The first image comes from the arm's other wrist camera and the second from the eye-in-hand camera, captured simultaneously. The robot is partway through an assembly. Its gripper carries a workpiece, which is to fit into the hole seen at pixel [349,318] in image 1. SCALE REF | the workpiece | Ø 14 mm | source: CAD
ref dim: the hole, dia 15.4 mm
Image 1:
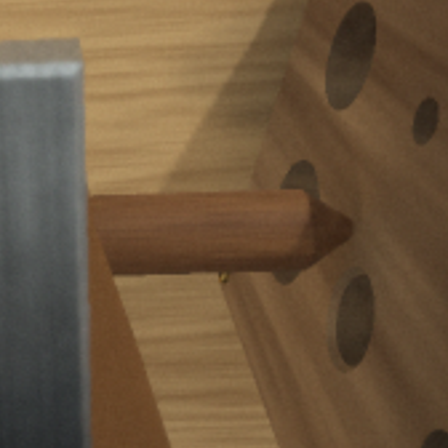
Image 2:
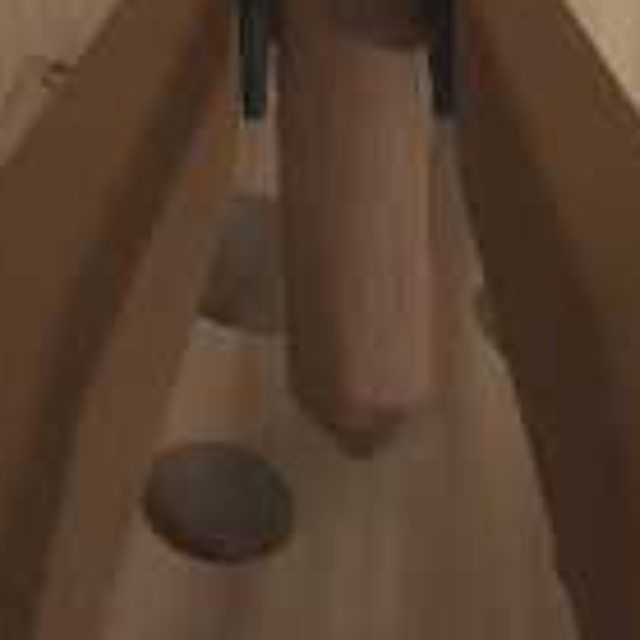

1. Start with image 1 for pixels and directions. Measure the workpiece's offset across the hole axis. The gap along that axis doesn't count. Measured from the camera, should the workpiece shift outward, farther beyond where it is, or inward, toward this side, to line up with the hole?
Inward

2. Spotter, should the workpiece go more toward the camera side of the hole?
Yes

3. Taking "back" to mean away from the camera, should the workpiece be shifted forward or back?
forward

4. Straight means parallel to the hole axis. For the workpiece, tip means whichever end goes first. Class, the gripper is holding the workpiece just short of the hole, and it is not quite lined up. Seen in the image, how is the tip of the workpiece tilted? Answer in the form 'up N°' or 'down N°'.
up 13°

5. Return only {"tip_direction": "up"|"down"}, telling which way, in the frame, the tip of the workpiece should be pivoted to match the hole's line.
{"tip_direction": "down"}

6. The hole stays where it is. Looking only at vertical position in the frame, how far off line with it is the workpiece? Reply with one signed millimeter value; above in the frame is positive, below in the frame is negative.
+15.2 mm

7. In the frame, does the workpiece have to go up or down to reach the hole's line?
It has to go down in the frame.

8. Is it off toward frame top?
Yes

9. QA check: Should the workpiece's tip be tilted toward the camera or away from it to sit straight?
The tip should be tilted 6° away from the camera.

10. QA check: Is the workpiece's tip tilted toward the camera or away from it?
The tip is tilted 6° toward the camera.

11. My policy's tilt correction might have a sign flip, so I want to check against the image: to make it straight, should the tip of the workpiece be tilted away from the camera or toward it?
The tip should be tilted away from the camera.
